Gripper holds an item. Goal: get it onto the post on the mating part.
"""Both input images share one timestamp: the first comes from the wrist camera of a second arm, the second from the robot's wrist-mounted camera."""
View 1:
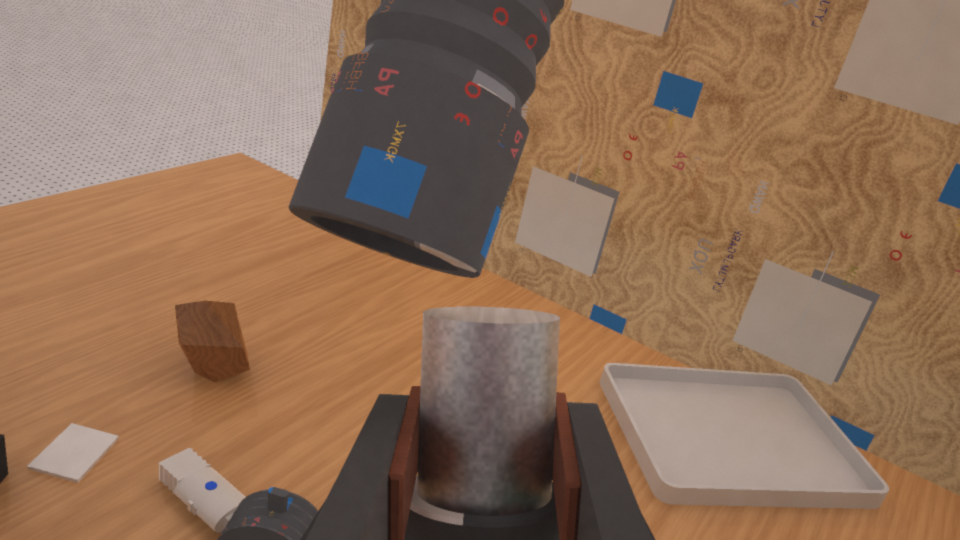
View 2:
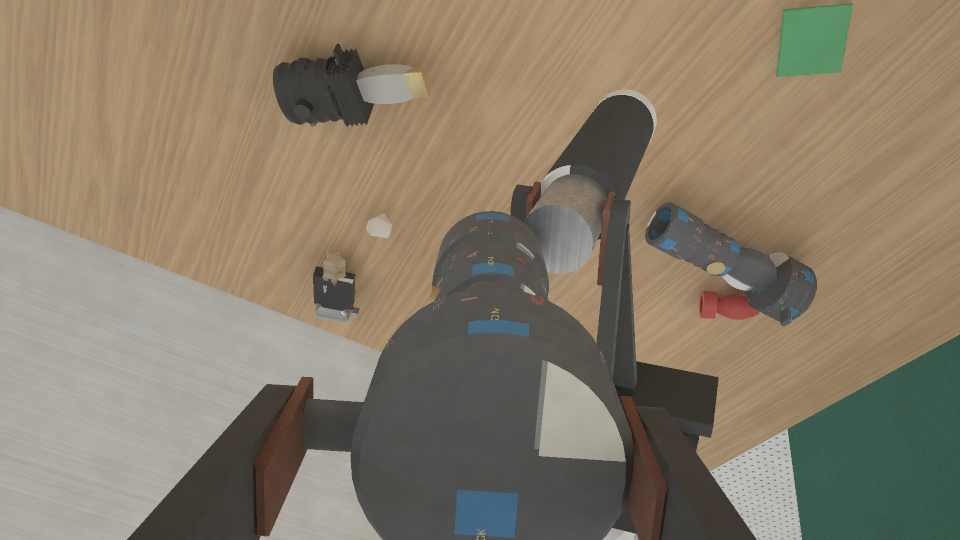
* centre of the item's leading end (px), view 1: (384, 244)
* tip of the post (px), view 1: (491, 314)
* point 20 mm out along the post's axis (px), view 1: (497, 179)
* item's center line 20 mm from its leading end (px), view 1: (430, 115)
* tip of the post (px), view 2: (556, 240)
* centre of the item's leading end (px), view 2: (490, 262)
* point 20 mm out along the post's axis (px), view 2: (538, 270)
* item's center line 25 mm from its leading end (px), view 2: (490, 290)
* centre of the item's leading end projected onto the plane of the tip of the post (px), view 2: (500, 248)
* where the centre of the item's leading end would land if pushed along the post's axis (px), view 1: (382, 314)

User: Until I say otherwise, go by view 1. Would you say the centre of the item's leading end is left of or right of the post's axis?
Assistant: left

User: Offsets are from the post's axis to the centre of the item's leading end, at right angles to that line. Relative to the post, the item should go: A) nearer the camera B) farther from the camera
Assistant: B

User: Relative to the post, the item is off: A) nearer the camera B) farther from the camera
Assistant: A

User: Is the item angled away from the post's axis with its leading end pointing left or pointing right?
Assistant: left

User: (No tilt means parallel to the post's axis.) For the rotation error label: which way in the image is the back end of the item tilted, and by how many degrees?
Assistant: Right, 17°

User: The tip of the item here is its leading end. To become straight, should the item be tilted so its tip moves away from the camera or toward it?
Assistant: It should be tilted so its tip moves away from the camera.

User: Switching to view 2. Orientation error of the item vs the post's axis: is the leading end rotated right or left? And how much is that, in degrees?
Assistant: 17 deg left

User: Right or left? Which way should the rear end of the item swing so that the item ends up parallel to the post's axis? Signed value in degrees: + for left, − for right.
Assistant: 17
